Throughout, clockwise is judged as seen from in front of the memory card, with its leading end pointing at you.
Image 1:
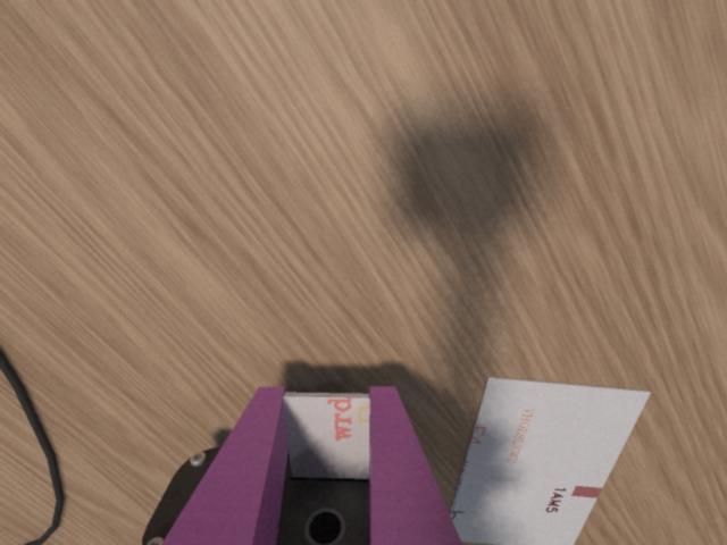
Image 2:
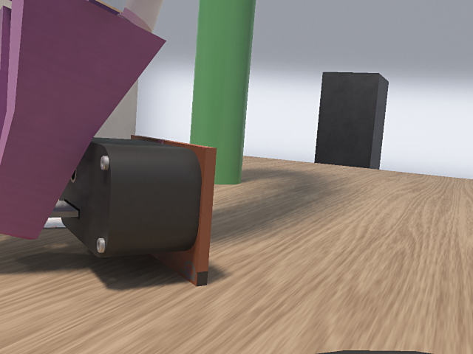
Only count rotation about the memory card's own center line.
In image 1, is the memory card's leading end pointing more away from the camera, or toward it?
away
